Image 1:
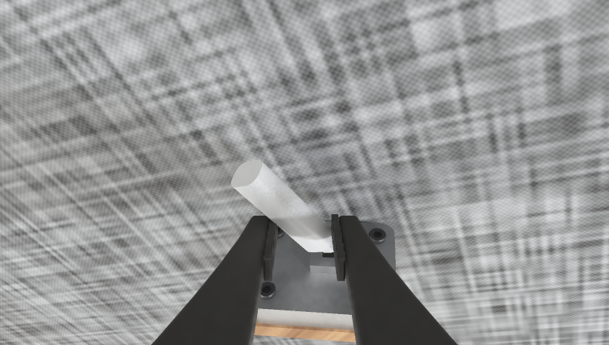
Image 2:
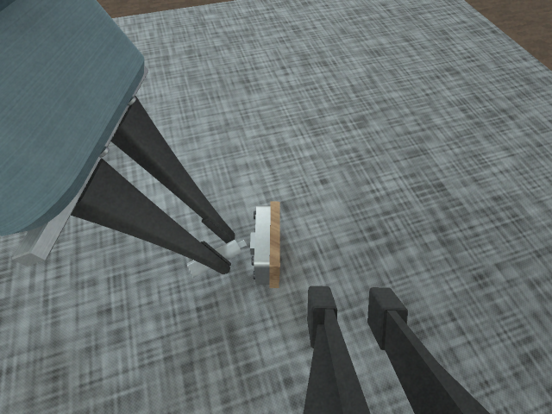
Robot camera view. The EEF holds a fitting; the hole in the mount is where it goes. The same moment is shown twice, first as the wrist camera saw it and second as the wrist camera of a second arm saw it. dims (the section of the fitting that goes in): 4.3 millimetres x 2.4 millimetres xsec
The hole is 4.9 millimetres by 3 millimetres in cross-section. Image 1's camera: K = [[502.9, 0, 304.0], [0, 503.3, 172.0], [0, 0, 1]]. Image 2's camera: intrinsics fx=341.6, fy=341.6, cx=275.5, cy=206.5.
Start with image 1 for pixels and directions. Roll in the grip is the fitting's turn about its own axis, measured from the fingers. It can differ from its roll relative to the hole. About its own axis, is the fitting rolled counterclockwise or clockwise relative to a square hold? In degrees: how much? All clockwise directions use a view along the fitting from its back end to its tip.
Clockwise, 21°

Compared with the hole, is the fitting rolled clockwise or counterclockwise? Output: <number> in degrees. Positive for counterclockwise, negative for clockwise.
-15

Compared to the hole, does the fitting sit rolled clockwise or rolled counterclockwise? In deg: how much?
Clockwise, 15°
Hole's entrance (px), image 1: (330, 253)
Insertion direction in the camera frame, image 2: [1.00, 0.01, 0.01]
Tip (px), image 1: (329, 249)
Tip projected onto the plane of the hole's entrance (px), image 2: (250, 242)
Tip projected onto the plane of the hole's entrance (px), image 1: (329, 256)

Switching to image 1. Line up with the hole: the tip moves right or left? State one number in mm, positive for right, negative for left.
0
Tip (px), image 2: (245, 242)

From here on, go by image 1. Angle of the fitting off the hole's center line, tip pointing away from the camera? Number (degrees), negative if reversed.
0

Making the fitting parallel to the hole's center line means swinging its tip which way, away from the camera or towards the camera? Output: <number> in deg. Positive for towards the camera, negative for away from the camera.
0
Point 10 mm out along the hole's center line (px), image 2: (235, 243)
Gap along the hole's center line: 4 mm

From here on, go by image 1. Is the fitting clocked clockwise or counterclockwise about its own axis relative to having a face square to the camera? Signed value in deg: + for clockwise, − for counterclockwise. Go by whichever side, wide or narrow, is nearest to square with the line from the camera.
-33
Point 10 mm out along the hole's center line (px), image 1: (329, 233)
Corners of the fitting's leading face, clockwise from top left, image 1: (325, 245), (336, 245), (334, 252), (322, 252)

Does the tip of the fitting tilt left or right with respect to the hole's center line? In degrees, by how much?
Right, 32°

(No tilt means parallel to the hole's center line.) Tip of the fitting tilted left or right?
Right

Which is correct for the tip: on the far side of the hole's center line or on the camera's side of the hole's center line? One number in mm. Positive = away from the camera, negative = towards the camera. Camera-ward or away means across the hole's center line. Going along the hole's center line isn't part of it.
-1
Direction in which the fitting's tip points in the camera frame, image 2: [0.85, -0.41, 0.33]
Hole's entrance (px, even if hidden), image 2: (250, 243)
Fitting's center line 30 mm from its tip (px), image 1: (267, 192)
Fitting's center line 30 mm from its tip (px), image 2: (202, 264)

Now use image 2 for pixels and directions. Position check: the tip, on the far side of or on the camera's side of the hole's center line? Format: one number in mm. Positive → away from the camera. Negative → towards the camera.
-1

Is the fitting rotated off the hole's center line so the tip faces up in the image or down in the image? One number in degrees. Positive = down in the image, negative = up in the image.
-27

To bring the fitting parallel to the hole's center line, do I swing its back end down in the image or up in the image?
Up
